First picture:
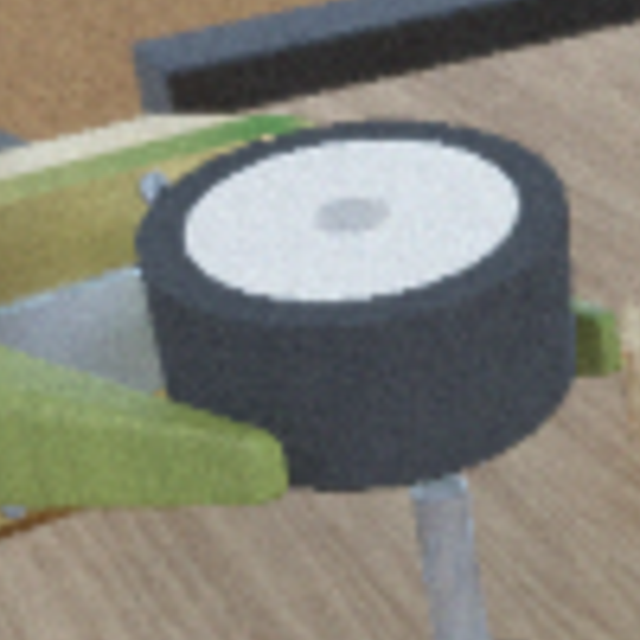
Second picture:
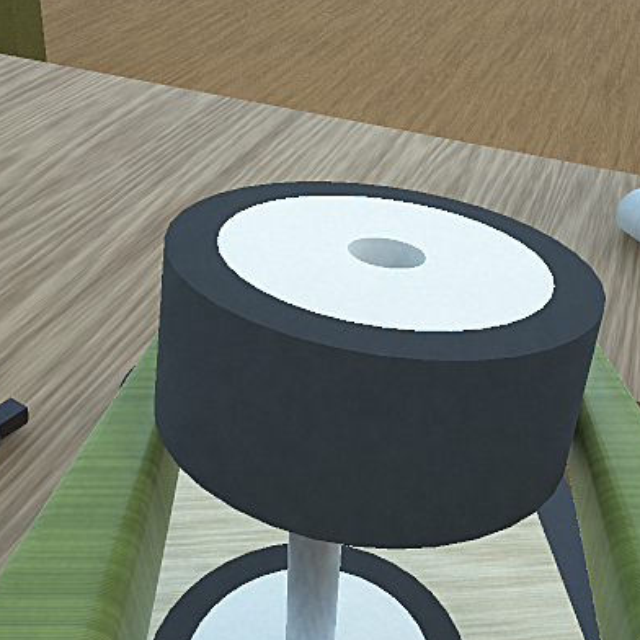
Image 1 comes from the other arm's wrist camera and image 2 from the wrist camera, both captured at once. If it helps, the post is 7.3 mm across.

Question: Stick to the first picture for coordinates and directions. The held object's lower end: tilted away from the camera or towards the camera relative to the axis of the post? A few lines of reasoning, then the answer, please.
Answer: If it were straight, the held object would be seen about 68° from end-on
It's seen about 59° from end-on
Its top leans 68 - 59 = 9° towards the camera, so its lower end points away from the camera
Answer: Away
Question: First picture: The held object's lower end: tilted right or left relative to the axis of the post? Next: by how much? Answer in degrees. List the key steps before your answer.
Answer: Lower end at x=373, y=378
20 mm back along its center line: x=352, y=226
If it were straight, that would be at x=346, y=215
The difference has a component of 4.5 px right
At about 8.76 px/mm, that's 4.5 / 8.76 = 0.5 mm
Its top leans asin(0.5 / 20) = 1° that way, so its lower end points left
Answer: 1° left
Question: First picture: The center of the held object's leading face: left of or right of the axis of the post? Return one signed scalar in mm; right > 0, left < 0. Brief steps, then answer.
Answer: Lower end at x=373, y=378, post at x=437, y=480
Gap along the axis ≈ 14.5 mm
Pushed straight on, it lands at x=390, y=488
Its miss has a component of 47.3 px left
Scale that way ≈ 8.06 px/mm
Offset = 47.3 / 8.06 = 5.9 mm
Answer: -5.9
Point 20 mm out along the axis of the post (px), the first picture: x=414, y=327
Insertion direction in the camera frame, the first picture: [0.12, 0.83, 0.54]
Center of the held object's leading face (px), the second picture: x=362, y=415
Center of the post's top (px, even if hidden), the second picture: x=317, y=483
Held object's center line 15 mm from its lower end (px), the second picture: x=379, y=303
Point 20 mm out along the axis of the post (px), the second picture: x=323, y=360
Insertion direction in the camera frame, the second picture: [-0.07, 0.87, 0.48]
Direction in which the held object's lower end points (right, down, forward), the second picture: [-0.14, 0.93, 0.35]
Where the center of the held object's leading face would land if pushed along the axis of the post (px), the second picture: x=355, y=502
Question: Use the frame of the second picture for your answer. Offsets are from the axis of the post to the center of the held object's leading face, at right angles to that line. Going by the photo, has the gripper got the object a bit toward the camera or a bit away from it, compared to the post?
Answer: A bit toward the camera, 3.0 mm.
